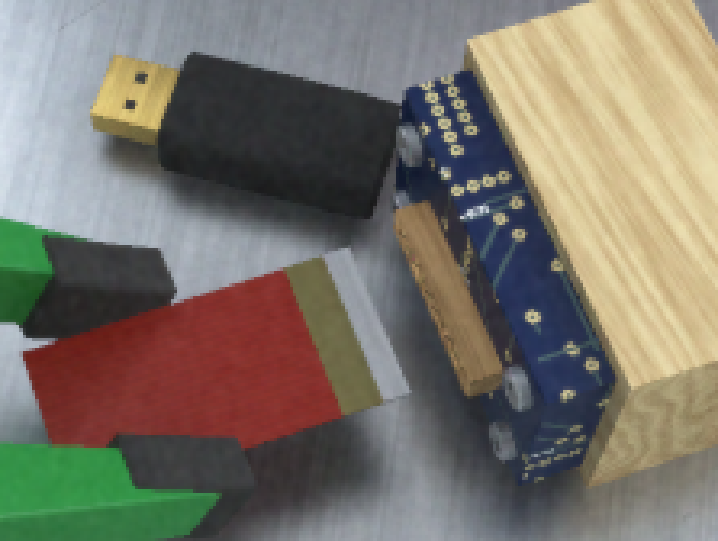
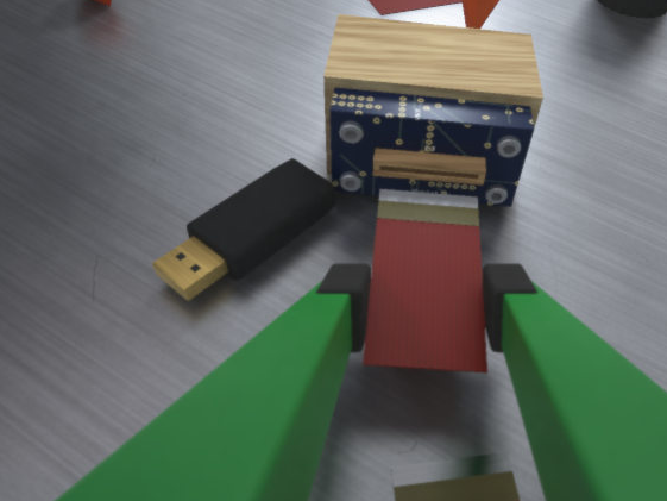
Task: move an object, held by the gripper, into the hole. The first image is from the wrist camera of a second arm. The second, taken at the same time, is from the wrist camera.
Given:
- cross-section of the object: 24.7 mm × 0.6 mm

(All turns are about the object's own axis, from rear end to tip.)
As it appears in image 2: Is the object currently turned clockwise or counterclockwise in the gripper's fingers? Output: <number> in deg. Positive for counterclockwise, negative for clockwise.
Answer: -5.8

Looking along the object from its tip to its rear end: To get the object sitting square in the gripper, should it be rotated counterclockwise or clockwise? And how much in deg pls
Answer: clockwise, 5.8 deg

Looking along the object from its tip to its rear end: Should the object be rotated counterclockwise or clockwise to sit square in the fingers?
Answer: clockwise

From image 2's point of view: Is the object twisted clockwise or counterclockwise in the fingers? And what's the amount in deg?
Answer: clockwise, 5.8 deg
